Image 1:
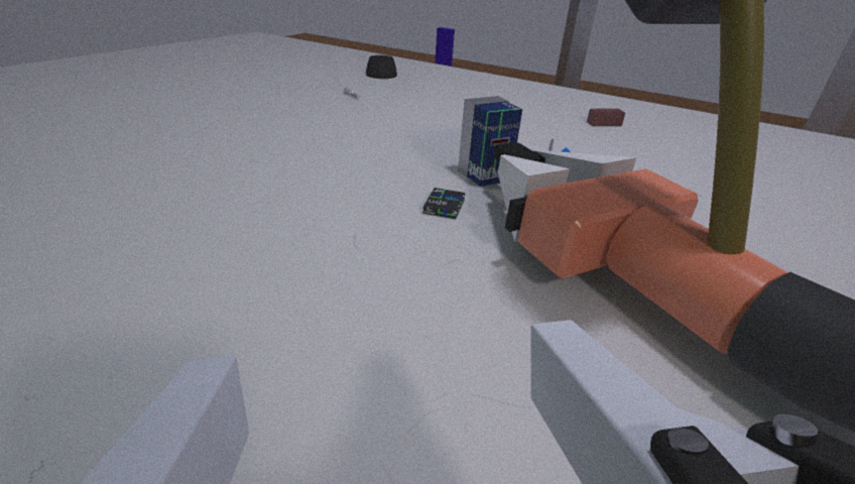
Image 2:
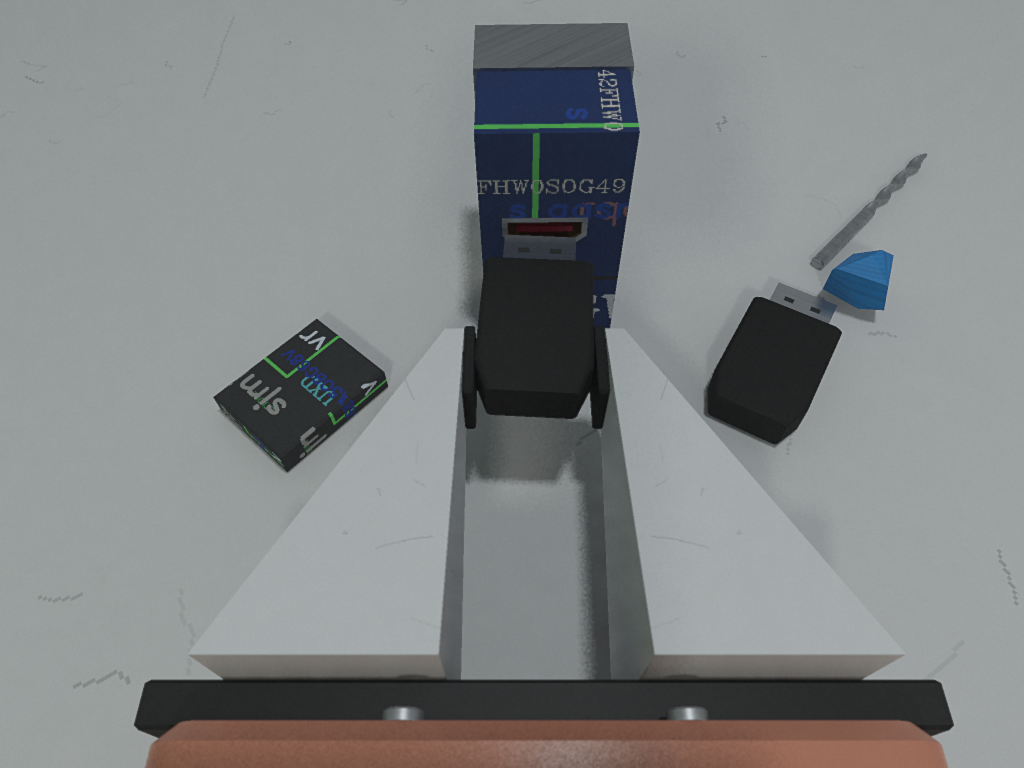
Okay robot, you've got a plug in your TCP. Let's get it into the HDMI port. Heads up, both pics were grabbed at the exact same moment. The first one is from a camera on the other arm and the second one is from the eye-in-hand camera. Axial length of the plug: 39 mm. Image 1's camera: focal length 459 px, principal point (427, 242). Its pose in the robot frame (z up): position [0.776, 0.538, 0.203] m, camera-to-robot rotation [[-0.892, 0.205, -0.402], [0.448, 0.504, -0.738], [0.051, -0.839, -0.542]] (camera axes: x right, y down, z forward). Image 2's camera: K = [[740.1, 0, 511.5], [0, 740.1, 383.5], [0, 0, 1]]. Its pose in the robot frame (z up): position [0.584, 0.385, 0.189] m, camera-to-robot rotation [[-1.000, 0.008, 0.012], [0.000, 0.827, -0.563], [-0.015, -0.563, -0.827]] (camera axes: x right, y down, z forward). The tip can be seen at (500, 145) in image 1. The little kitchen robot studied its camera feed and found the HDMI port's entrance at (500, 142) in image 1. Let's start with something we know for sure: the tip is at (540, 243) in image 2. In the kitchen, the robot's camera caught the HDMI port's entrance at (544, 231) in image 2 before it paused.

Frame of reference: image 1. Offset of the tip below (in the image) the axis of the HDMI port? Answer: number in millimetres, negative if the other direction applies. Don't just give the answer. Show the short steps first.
Tip at (500, 145), HDMI port at (500, 142)
Gap along the axis ≈ 1.8 mm
Pushed straight in, it lands at (498, 145)
Its miss has a component of 2.4 px toward the bottom of the picture
Scale that way ≈ 1.41 px/mm
Offset = 2.4 / 1.41 = 1.7 mm
Answer: 1.7
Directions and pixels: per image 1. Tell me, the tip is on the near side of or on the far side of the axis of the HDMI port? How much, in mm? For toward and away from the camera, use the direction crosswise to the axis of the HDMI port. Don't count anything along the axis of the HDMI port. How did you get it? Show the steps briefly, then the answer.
Image 1: tip at (500, 145), HDMI port at (500, 142)
Image 2: tip at (540, 243), HDMI port at (544, 231)
Let g be the gap along the axis, d the offset away from image 1's camera, and s the offset downward in image 1
s ≈ 1.7 mm
In image 1 it looks 1.2 mm out along the axis: 0.66 g + 0.75 d = 1.2
In image 2 it looks -1.0 mm across the axis (right is positive): 0.83 d - 0.56 s = -1.0
Solving: g = 1.9 mm, d = -0.1 mm
Answer: 0.1 mm to the near side
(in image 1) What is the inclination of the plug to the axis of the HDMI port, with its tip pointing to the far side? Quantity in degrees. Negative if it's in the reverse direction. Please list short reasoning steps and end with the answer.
If it were straight, the plug would be seen about 42° from end-on
It's seen about 38° from end-on
Its rear end leans 42 - 38 = 4° to the near side, so its tip points to the far side
Answer: 4
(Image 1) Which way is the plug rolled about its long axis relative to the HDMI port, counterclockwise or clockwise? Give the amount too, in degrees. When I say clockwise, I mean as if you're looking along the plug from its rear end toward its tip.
1° clockwise
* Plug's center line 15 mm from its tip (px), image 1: (511, 153)
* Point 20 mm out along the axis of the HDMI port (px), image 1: (516, 152)
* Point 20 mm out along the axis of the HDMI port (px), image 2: (547, 308)
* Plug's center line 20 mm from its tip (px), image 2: (536, 320)
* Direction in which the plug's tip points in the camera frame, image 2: [0.06, -0.82, 0.57]
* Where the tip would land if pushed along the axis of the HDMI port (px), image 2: (539, 237)
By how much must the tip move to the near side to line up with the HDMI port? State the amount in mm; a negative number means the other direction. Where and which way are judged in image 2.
1.4
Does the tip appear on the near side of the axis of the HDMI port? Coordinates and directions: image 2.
No
